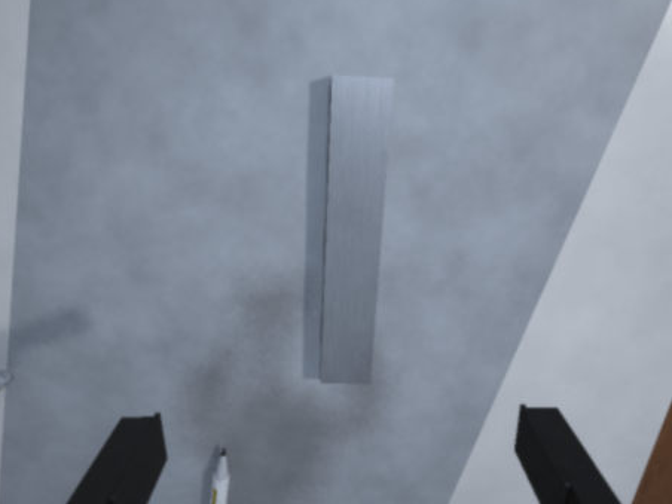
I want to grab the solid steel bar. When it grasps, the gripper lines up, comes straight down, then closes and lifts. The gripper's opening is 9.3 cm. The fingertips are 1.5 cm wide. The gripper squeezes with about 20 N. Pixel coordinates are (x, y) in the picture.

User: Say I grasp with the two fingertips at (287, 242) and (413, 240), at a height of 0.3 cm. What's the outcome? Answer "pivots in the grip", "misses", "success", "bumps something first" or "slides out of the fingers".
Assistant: success
